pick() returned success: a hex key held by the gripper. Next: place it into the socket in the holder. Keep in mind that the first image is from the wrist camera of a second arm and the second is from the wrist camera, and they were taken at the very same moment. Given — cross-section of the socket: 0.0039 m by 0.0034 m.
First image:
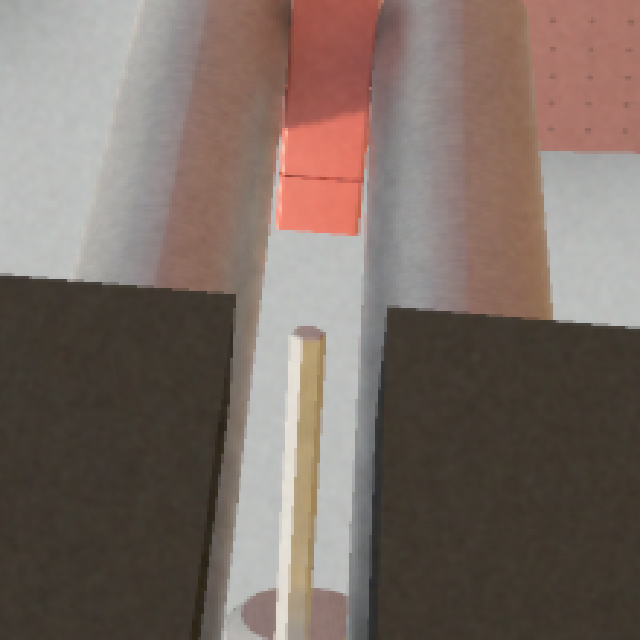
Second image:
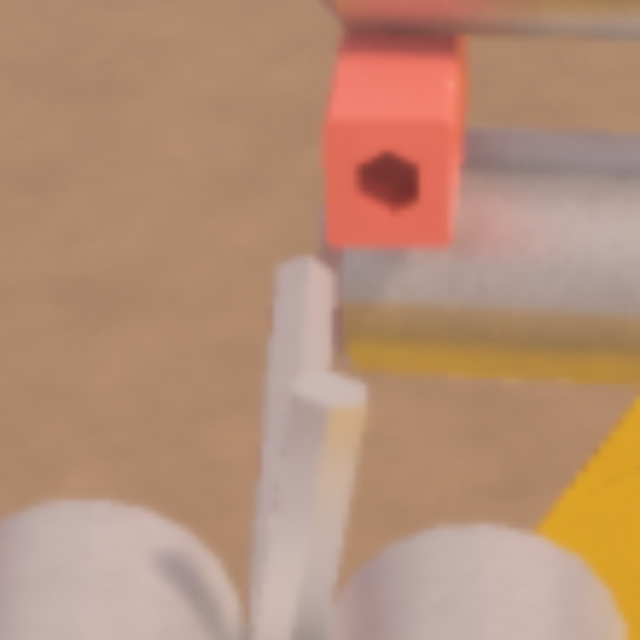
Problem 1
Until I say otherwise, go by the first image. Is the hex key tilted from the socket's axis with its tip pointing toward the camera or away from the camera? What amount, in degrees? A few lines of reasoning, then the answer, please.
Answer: Tip at x=308, y=332
30 mm back along its center line: x=293, y=610
If it were straight, that would be at x=286, y=601
The difference has a component of 8.4 px toward the camera
At about 6.26 px/mm, that's 8.4 / 6.26 = 1.3 mm
Its tail end leans asin(1.3 / 30) = 2° that way, so its tip points away from the camera
=> Away, 2 degrees

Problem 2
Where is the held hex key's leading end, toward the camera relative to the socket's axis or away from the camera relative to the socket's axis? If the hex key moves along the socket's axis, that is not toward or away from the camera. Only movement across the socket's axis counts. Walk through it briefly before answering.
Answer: The first image: tip at x=308, y=332, socket at x=318, y=215
The second image: tip at x=303, y=283, socket at x=388, y=183
Let g be the gap along the axis, d the offset away from the first image's camera, and s the offset to the right in the first image
s ≈ -0.1 mm
In the first image it looks 10.8 mm out along the axis: 0.9 g - 0.44 d = 10.8
In the second image it looks -3.5 mm across the axis (right is positive): -0.99 d + 0.17 s = -3.5
Solving: g = 13.7 mm, d = 3.5 mm
=> Away

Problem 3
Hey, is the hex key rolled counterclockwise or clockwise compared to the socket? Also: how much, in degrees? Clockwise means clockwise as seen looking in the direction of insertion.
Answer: Clockwise, 11 degrees

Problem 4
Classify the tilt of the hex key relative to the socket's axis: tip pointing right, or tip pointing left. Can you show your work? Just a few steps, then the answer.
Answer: Tip at x=308, y=332
30 mm back along its center line: x=293, y=610
If it were straight, that would be at x=286, y=601
The difference has a component of 8.1 px right
At about 10.27 px/mm, that's 8.1 / 10.27 = 0.8 mm
Its tail end leans asin(0.8 / 30) = 2° that way, so its tip points left
=> Left
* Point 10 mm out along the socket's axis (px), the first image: x=310, y=314
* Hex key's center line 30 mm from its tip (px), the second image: x=285, y=558
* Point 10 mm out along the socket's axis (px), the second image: x=377, y=255
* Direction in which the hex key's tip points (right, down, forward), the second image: [0.05, -0.49, 0.87]
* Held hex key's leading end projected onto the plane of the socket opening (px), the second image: x=322, y=183
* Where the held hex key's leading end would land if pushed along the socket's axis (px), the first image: x=319, y=198
